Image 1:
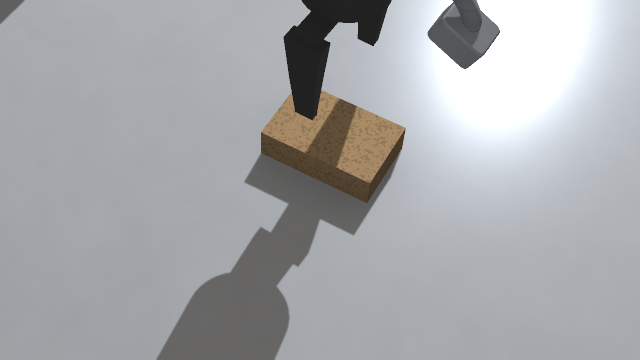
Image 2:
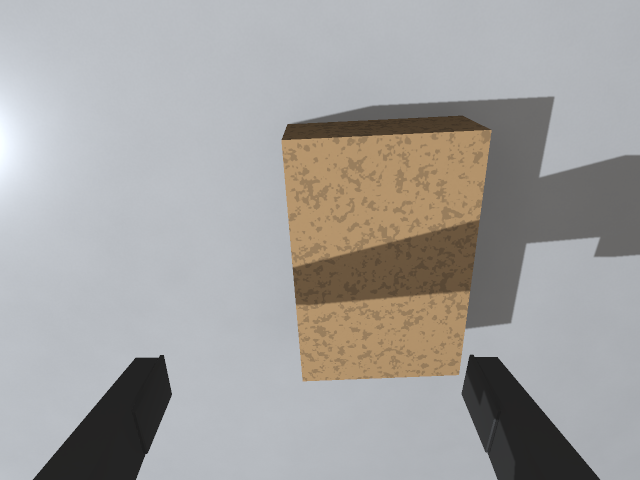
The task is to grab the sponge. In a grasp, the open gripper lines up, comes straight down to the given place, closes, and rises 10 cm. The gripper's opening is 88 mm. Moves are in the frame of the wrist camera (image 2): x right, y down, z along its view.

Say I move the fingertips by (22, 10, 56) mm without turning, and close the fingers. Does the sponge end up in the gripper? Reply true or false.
true

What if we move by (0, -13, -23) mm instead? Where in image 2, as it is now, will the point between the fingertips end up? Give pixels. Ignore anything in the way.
(316, 351)

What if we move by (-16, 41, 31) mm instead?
(273, 457)

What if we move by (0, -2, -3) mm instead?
(317, 370)

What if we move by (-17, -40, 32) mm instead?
(271, 239)
